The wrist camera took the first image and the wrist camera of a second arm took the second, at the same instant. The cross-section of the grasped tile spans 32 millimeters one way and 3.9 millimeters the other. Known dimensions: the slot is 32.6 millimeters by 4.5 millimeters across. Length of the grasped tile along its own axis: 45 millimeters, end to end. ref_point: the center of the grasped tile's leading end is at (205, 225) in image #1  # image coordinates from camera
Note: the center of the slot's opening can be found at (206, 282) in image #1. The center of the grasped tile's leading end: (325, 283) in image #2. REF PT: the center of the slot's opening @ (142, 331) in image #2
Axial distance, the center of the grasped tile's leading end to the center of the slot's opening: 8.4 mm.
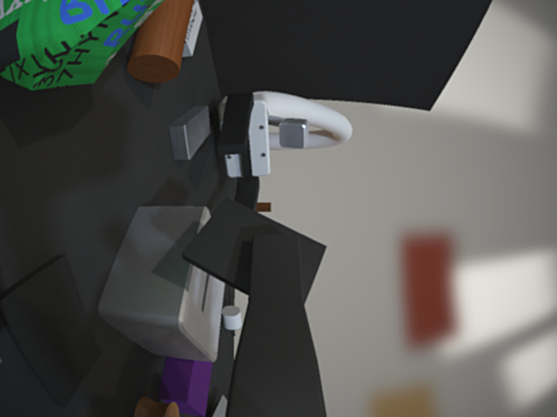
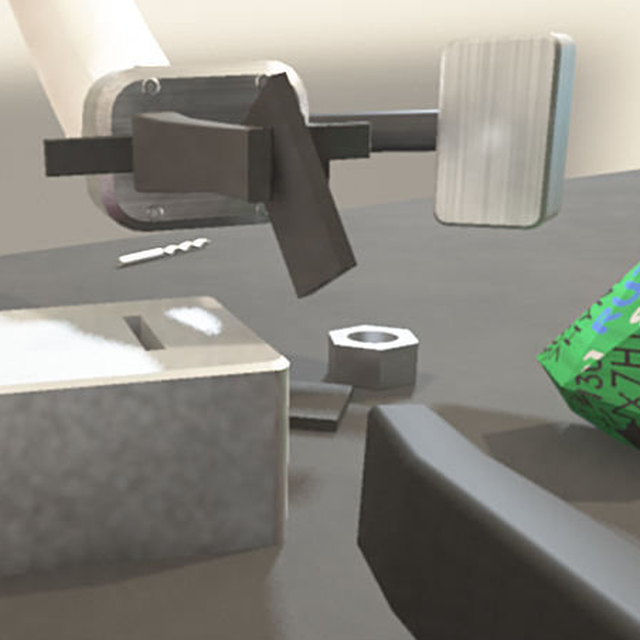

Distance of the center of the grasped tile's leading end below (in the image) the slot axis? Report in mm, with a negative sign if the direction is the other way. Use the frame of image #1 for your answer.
-25
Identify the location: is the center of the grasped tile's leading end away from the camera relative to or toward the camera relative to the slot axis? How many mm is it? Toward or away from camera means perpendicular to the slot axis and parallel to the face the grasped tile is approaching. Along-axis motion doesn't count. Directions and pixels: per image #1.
35 mm toward
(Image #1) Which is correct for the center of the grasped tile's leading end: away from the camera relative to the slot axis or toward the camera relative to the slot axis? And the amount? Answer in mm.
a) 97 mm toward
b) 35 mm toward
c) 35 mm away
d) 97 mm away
b
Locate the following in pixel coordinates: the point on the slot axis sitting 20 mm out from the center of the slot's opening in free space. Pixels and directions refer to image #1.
(245, 284)
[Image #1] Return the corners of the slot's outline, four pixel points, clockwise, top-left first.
(210, 254), (212, 258), (203, 313), (201, 309)
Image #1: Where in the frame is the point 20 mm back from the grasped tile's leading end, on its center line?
(251, 250)
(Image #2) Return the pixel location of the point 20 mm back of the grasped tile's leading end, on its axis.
(296, 202)
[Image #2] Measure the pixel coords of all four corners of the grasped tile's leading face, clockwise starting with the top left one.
(298, 299), (341, 270), (357, 265), (312, 294)
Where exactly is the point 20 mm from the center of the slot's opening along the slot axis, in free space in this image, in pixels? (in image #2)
(139, 244)
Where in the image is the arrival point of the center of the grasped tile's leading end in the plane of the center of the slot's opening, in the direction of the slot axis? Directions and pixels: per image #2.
(324, 319)
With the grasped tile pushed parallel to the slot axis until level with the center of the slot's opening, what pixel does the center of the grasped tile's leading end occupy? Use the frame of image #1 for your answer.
(185, 225)
